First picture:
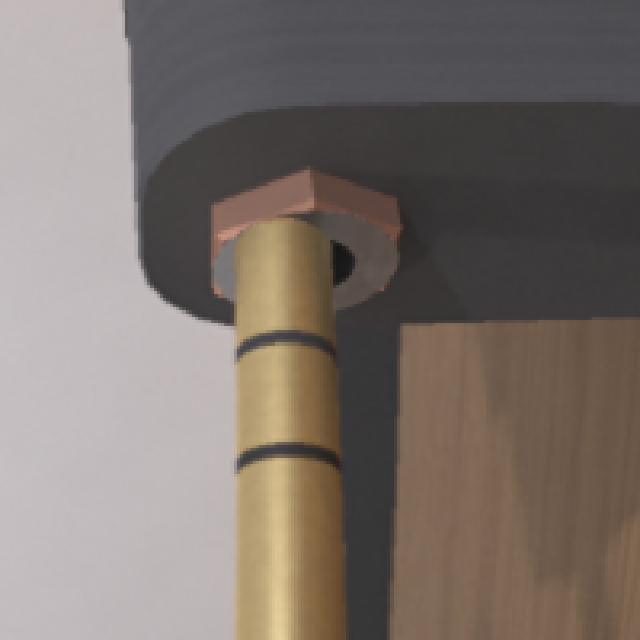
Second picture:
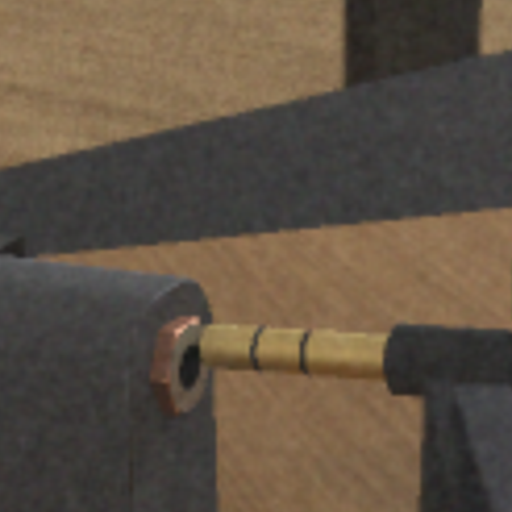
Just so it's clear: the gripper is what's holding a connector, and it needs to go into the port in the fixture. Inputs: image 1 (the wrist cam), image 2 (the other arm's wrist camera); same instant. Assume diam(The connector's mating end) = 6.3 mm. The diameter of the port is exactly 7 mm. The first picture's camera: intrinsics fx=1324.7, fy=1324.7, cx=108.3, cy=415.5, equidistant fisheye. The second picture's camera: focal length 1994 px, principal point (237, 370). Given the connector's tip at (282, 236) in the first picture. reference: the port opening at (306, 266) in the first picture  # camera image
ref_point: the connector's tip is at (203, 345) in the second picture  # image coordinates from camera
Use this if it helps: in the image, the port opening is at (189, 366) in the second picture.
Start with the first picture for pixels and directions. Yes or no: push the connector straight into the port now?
No. Tilt the connector's tail end 4 deg right, pivoting on its tip. Shift the connector 1.4 mm right and 4.3 mm away from the camera. Then slide it straight in.
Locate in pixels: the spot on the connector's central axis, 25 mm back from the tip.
(289, 599)
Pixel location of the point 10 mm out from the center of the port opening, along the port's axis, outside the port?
(320, 394)
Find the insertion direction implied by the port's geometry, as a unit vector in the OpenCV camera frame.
[-0.02, -0.88, 0.47]
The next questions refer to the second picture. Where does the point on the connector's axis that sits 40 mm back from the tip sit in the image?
(466, 364)
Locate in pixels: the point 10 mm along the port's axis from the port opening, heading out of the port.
(253, 375)
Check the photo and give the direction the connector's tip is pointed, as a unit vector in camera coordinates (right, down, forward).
[-0.90, -0.07, 0.44]
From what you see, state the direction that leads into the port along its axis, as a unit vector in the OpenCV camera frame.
[-0.91, -0.12, 0.41]
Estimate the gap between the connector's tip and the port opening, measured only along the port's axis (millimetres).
0.3 mm
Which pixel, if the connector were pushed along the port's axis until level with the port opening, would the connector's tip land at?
(202, 345)
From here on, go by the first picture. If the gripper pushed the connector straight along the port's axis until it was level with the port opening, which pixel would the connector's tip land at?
(281, 232)
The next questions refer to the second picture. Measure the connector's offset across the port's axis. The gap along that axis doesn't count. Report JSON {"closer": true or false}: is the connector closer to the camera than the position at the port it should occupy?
{"closer": false}
